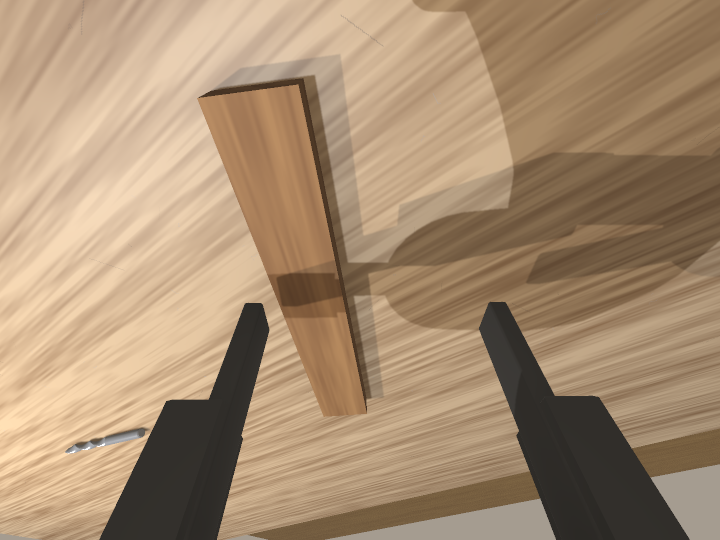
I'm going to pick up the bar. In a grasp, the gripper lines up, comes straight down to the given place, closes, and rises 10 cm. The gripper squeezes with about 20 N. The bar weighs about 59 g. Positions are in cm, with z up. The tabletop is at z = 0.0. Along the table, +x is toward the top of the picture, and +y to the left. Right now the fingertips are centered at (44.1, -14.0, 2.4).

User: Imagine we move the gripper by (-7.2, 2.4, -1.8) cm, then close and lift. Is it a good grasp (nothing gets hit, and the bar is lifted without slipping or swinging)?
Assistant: Yes

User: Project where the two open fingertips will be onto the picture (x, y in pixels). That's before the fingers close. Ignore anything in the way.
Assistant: (257, 367) and (412, 366)

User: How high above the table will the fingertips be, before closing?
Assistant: 0.6 cm

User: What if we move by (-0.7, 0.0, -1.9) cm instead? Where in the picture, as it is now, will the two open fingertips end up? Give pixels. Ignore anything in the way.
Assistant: (276, 298) and (468, 297)

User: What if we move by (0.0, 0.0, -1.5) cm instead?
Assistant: (273, 293) and (473, 293)

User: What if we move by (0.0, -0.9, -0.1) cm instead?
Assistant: (285, 313) and (498, 312)
